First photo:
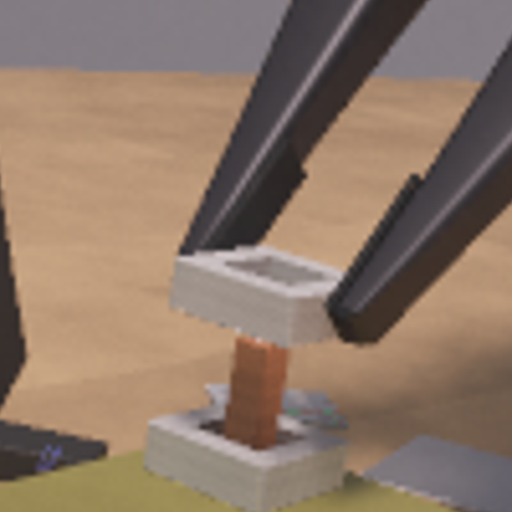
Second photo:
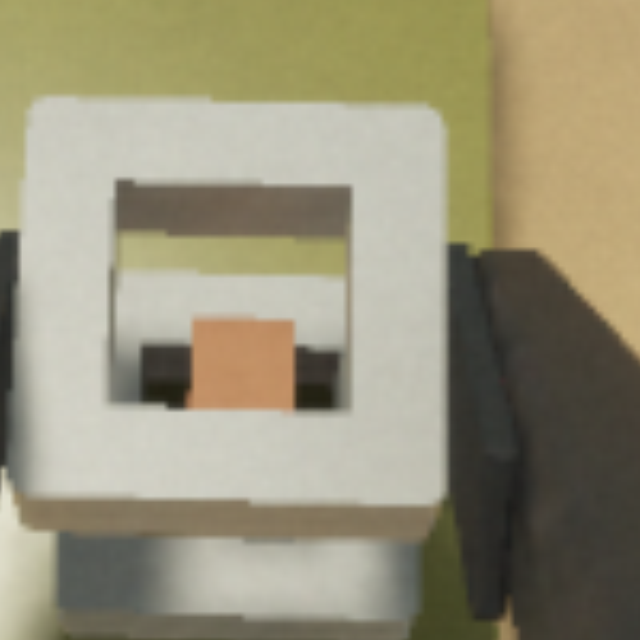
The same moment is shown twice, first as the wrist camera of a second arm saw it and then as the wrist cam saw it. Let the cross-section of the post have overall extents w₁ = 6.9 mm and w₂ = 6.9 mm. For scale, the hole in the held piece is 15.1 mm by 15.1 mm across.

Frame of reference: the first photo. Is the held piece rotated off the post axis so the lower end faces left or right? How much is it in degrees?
0°
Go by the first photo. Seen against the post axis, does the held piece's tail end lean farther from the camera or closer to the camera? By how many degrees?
0°
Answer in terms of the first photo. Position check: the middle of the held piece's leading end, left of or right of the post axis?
Right
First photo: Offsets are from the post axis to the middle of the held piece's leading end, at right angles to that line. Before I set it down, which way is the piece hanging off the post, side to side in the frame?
Right
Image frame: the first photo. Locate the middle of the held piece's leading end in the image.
(271, 319)
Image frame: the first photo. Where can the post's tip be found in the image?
(263, 341)
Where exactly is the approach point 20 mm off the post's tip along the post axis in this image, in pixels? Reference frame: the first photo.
(281, 231)
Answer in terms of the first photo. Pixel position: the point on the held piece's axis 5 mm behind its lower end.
(276, 291)
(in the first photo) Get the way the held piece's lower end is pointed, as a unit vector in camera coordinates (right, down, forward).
[-0.19, 0.96, 0.18]
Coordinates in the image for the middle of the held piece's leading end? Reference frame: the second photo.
(229, 342)
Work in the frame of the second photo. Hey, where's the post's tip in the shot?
(242, 366)
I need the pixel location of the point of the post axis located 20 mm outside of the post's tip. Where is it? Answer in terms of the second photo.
(247, 254)
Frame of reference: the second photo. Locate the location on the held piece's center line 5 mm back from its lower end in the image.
(229, 316)
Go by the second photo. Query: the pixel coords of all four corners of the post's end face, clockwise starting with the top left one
(192, 316), (294, 319), (293, 416), (189, 413)
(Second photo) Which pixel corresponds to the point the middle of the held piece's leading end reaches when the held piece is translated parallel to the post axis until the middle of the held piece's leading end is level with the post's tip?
(228, 364)
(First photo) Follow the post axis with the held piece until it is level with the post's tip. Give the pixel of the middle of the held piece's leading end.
(267, 343)
